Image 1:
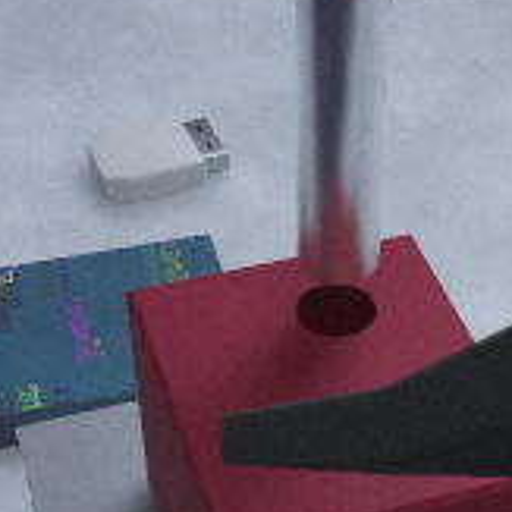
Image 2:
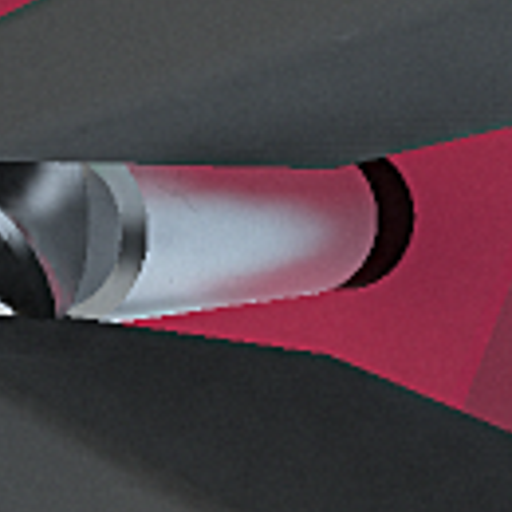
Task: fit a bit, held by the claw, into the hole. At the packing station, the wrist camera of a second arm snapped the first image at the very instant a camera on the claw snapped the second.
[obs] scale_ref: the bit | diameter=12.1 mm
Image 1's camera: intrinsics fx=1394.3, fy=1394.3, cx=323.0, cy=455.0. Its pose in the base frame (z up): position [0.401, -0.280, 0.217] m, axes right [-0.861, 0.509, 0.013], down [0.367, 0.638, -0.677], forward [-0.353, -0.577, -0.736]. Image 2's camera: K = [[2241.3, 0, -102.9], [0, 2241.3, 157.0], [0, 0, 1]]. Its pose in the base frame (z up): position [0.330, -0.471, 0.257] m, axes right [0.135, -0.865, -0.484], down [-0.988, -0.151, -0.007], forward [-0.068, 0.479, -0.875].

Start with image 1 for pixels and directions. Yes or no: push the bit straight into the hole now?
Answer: Yes. It's lined up and straight, so push it straight in.
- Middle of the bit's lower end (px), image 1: (337, 264)
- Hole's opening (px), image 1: (336, 309)
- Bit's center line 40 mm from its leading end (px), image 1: (343, 16)
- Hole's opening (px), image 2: (341, 215)
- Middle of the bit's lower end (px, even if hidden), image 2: (306, 217)
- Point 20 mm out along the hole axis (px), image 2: (258, 220)
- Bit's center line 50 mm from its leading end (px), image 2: (36, 231)
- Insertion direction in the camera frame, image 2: [0.48, 0.01, 0.88]
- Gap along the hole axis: 8.8 mm
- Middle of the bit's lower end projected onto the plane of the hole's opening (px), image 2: (341, 215)
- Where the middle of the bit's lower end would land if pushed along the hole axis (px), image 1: (336, 309)
